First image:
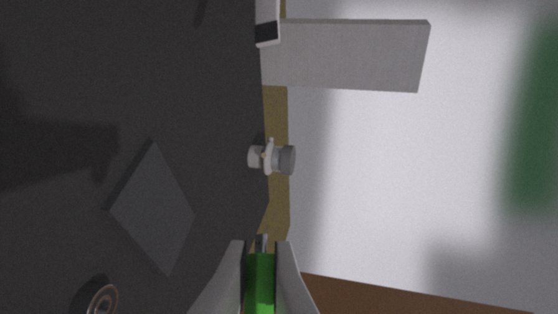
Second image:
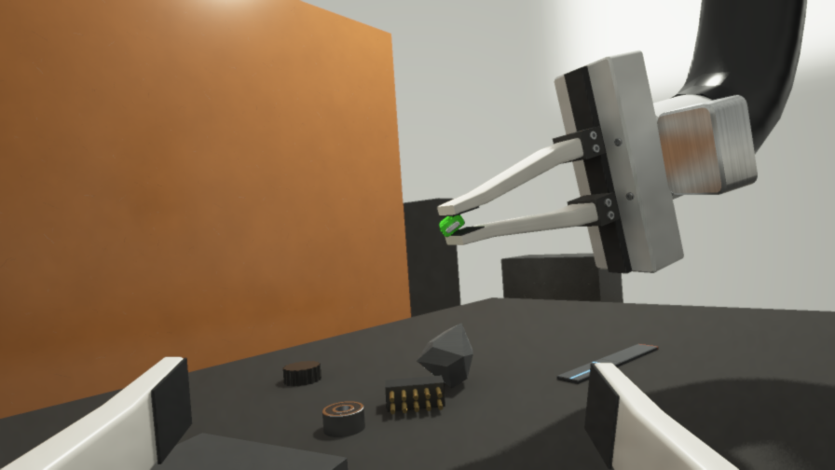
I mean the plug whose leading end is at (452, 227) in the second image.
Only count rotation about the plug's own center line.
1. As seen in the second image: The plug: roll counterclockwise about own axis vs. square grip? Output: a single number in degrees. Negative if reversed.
23
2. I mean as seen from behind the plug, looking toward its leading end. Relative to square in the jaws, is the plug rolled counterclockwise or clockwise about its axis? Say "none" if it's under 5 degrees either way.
Clockwise
